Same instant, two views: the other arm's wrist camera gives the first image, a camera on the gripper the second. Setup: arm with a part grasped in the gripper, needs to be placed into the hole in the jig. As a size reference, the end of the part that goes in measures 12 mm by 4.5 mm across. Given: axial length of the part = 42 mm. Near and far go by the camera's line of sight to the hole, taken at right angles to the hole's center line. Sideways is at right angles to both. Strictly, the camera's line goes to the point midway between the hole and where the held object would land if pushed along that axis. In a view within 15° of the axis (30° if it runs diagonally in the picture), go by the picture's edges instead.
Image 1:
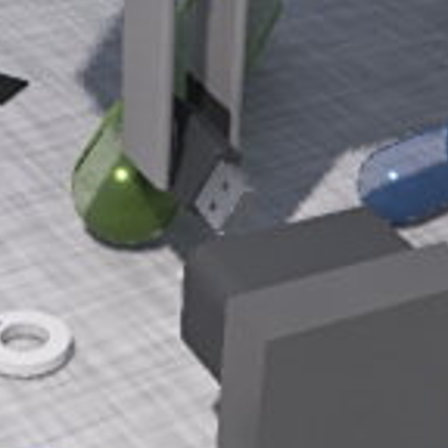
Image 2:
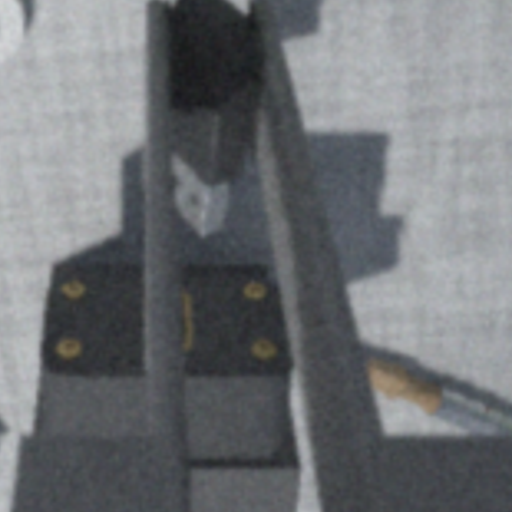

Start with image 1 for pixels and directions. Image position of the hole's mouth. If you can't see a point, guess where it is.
(285, 277)
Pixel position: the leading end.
(238, 213)
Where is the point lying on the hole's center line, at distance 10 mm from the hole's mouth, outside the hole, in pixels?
(260, 252)
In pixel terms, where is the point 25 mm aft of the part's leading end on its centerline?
(188, 154)
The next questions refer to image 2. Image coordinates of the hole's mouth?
(173, 320)
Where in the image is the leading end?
(194, 212)
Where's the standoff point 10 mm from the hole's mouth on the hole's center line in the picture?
(174, 278)
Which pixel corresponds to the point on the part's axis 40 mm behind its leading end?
(212, 12)
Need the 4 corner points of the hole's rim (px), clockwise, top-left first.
(159, 296), (184, 296), (187, 345), (161, 345)
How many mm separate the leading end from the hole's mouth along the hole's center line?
24.9 mm
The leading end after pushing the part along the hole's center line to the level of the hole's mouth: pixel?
(189, 320)
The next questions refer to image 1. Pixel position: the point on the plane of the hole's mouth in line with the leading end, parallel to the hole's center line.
(297, 273)
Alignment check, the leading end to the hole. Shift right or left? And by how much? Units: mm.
Left, 2.4 mm
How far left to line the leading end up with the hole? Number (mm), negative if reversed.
2.4
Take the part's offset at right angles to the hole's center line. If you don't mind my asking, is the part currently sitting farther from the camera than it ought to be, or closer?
farther
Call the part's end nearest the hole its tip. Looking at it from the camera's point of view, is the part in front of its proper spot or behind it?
behind
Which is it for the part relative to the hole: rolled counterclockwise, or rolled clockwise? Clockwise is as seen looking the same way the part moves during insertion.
Counterclockwise
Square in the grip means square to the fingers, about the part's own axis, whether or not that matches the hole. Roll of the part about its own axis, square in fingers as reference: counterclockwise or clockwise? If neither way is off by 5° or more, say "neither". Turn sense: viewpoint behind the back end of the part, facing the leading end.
Counterclockwise
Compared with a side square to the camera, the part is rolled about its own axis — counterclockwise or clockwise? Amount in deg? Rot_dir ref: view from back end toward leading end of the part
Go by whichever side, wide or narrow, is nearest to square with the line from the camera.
Clockwise, 23°
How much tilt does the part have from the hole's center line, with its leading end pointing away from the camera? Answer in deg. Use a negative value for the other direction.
0
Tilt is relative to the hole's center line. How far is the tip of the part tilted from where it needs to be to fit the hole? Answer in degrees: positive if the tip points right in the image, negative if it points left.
-3°
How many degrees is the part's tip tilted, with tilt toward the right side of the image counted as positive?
-3°
